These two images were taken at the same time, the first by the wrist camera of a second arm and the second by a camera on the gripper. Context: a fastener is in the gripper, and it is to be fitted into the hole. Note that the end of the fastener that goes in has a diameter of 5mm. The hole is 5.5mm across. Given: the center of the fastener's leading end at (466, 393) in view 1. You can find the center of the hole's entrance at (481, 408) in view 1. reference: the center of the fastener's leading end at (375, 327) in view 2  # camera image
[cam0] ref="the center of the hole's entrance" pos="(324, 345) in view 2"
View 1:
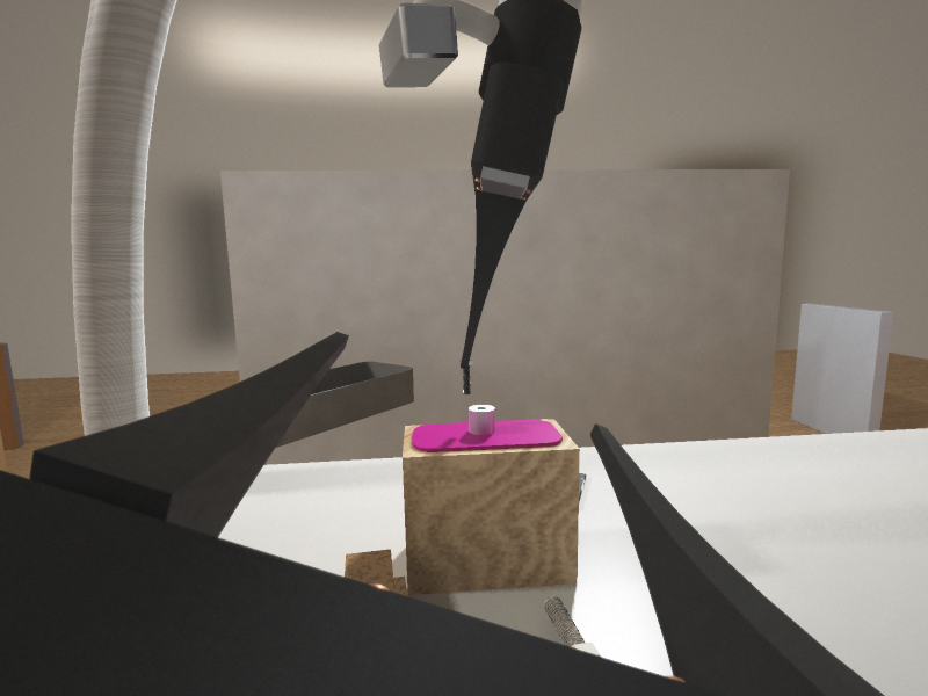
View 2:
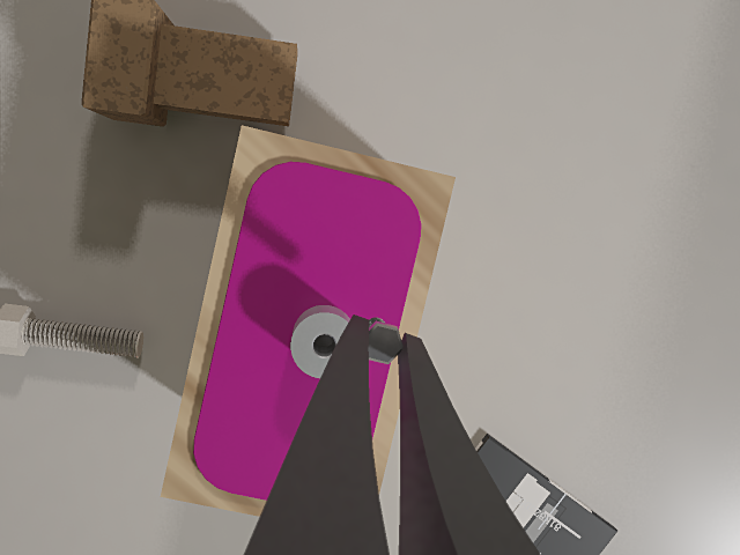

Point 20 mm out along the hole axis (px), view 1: (481, 376)
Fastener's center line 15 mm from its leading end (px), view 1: (466, 370)
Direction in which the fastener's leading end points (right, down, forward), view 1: [0.02, 0.98, 0.17]
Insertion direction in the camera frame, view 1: [0.02, 0.99, 0.17]
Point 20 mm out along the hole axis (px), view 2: (325, 362)
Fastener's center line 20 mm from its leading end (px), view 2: (381, 342)
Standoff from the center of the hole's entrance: 7 mm
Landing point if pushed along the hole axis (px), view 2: (373, 323)
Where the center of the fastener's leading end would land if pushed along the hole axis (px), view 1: (467, 404)
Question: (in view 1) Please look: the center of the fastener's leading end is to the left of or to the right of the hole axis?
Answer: Left
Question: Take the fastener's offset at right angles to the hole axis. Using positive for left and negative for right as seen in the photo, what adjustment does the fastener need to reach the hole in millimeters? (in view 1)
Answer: -9 mm
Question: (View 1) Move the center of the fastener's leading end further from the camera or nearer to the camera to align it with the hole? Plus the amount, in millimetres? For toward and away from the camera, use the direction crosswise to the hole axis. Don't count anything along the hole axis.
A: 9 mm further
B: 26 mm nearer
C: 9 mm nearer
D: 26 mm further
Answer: C
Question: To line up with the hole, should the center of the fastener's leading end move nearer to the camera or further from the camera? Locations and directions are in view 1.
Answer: Nearer
